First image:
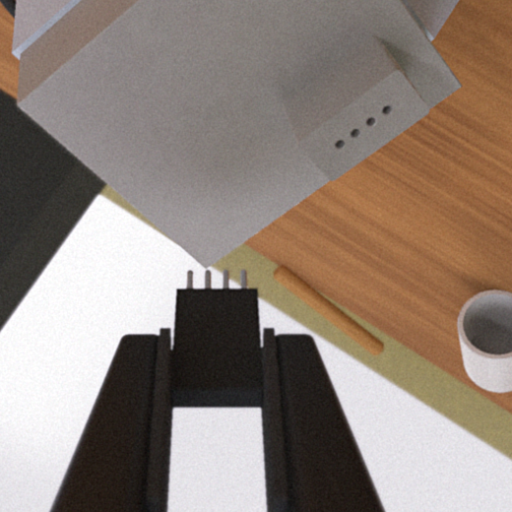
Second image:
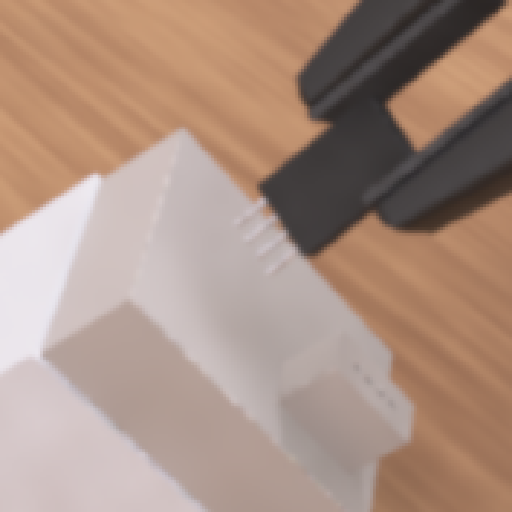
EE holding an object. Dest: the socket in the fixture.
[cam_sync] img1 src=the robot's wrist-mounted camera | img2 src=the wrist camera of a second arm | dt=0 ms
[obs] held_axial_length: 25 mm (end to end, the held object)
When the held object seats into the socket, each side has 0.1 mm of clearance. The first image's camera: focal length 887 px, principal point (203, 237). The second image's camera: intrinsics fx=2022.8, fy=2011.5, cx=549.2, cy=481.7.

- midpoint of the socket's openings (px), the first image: (363, 127)
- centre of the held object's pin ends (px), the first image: (216, 272)
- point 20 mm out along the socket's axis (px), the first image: (410, 215)
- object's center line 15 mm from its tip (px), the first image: (217, 342)
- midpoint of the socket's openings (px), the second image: (375, 386)
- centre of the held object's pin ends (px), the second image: (252, 248)
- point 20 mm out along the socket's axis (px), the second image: (493, 321)
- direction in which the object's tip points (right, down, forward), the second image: [-0.77, 0.55, 0.33]
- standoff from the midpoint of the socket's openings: 2.7 mm
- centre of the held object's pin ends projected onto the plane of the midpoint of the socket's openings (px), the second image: (236, 258)
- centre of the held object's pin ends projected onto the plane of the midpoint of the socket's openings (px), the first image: (214, 260)
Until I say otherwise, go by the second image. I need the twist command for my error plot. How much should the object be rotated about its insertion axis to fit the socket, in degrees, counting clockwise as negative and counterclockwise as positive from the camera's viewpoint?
39°
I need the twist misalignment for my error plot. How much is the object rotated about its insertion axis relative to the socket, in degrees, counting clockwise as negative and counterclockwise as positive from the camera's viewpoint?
-39°
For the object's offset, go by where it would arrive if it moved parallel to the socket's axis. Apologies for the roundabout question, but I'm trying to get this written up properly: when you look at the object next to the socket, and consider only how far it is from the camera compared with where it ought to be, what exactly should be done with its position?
Move it farther from the camera
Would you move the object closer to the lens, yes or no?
No
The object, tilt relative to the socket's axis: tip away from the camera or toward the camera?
toward
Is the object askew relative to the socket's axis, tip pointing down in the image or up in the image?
down
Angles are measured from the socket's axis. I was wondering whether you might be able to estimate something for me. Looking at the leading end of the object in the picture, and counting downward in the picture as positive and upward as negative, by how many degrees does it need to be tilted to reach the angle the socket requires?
-7°
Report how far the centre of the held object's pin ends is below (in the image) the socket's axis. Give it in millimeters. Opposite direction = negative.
-23.8
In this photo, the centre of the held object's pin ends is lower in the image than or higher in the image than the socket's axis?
higher
